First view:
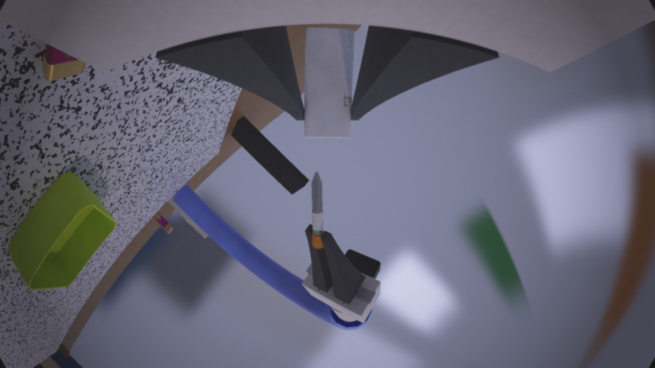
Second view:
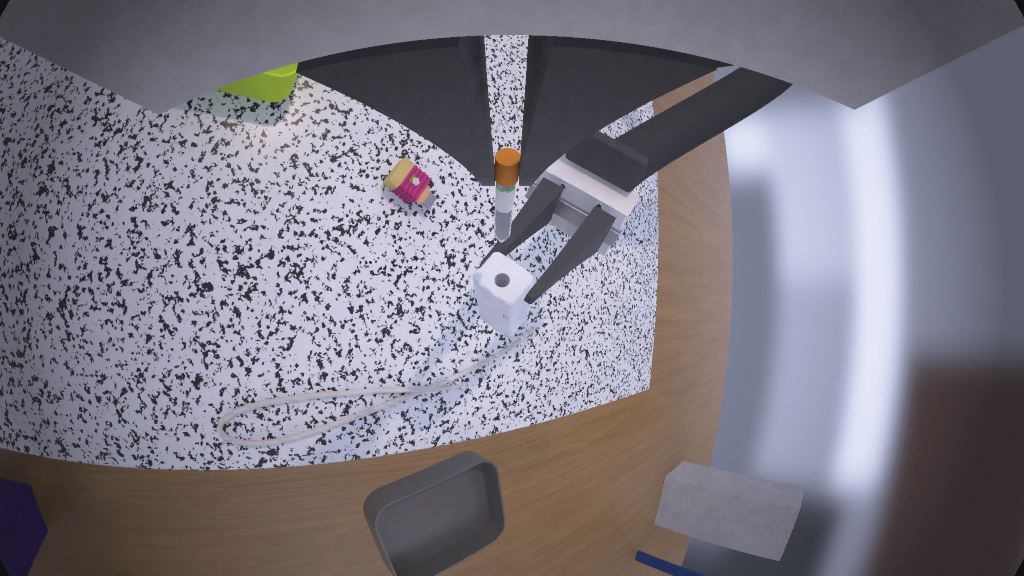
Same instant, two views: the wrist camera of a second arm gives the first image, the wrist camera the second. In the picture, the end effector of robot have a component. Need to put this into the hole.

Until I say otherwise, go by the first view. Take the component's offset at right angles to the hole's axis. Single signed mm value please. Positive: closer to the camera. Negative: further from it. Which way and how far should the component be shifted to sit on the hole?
-9.0
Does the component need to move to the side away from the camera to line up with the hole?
Yes
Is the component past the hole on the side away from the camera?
No
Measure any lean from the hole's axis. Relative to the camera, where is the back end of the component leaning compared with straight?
Toward the camera
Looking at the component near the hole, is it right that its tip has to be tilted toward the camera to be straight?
Yes
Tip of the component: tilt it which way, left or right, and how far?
2° to the right
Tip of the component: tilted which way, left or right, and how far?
2° to the left
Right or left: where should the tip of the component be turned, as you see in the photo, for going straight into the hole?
right
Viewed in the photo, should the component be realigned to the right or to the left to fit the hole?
Right
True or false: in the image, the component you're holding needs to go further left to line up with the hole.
False
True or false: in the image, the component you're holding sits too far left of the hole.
True
